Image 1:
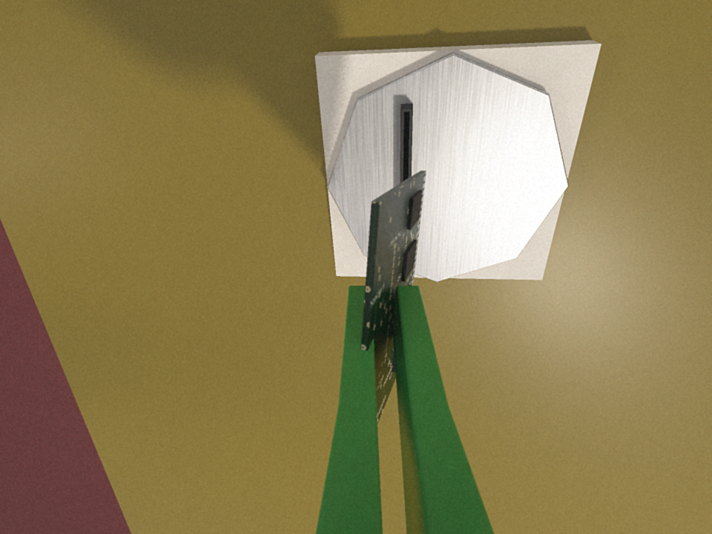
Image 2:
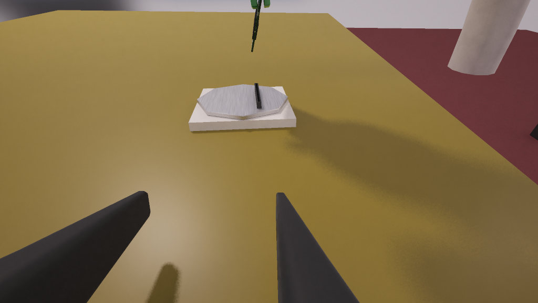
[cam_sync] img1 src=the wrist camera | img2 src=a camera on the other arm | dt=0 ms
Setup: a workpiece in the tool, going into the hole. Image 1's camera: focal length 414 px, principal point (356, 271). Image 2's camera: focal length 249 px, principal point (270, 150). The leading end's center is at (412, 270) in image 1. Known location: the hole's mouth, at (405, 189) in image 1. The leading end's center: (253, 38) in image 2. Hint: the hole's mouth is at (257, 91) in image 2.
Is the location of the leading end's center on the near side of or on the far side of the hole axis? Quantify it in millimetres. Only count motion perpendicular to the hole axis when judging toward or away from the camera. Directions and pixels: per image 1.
3.9 mm to the far side
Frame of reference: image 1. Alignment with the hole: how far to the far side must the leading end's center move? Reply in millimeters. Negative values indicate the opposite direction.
-3.9
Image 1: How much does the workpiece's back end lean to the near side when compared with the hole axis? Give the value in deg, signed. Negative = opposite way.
+16
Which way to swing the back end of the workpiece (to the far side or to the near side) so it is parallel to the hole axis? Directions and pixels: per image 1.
Far side
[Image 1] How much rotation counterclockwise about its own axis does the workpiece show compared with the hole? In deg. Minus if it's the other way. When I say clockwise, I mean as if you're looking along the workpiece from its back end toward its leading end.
-3
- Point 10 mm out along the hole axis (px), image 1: (405, 199)
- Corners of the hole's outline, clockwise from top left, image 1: (403, 112), (409, 112), (406, 252), (402, 252)
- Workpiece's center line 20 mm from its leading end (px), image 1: (399, 293)
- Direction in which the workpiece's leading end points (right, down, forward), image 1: [0.30, -0.32, 0.90]
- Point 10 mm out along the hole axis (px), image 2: (257, 82)
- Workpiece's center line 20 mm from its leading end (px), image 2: (256, 17)
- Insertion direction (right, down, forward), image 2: [0.00, 0.85, 0.52]
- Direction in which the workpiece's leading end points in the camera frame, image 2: [-0.22, 0.68, 0.70]
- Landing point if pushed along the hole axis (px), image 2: (254, 90)
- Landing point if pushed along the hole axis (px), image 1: (411, 197)
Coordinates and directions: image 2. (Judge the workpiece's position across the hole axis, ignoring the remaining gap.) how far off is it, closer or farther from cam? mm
farther, 3.7 mm
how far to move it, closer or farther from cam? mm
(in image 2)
closer, 3.7 mm
